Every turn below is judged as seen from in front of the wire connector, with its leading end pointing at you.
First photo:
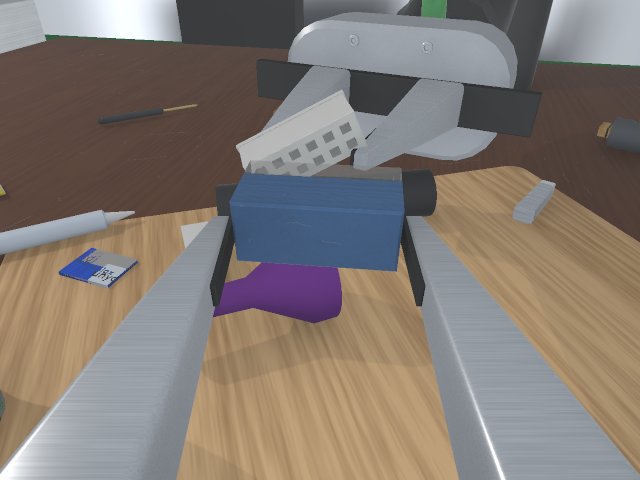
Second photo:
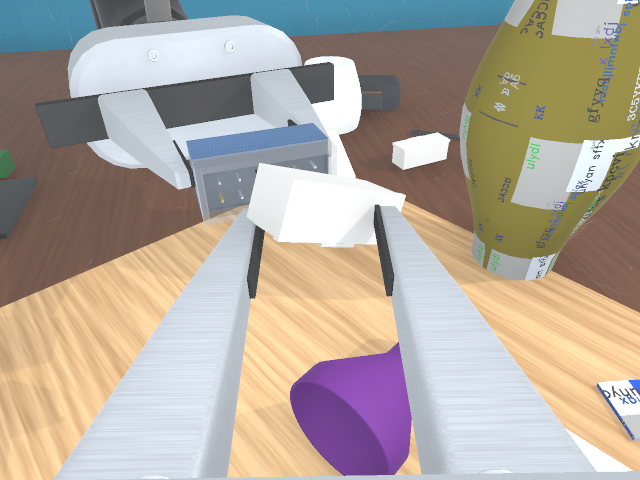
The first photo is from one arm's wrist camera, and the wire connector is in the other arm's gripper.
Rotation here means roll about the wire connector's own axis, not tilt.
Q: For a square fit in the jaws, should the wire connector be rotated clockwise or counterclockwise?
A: Clockwise
